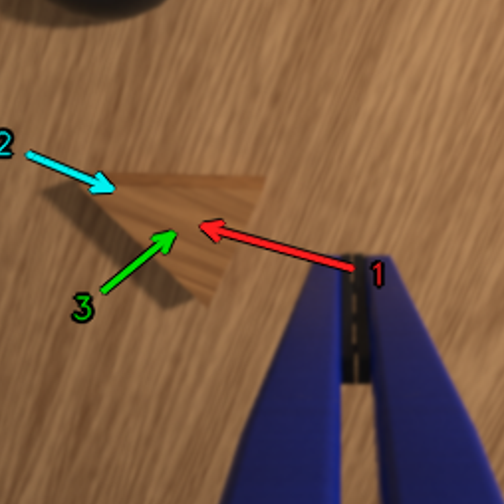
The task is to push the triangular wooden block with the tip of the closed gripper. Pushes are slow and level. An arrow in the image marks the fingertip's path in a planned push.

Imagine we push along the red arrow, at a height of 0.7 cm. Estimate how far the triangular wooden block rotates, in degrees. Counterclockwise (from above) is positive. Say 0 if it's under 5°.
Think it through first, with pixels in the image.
The push goes from (351, 268) to (204, 226).
In the image, it goes mostly left.
The center of mass is at (187, 221).
The push's line passes through the center of mass.
Pushing left, through the center of mass, slides it with almost no turn.
Answer: 0
